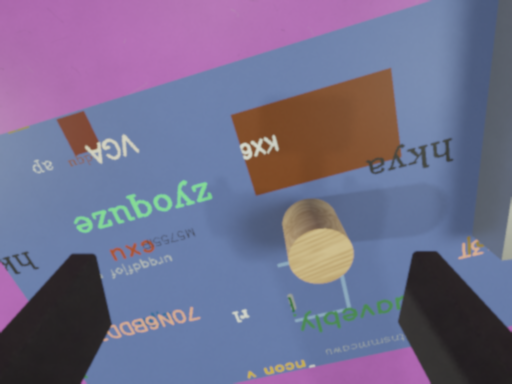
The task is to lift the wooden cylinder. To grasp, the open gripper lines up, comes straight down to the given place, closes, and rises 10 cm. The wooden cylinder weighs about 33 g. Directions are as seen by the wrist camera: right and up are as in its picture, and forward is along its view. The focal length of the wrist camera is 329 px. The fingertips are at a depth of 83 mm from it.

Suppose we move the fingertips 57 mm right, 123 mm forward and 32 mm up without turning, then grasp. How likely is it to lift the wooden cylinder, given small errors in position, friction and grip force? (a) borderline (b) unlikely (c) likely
b
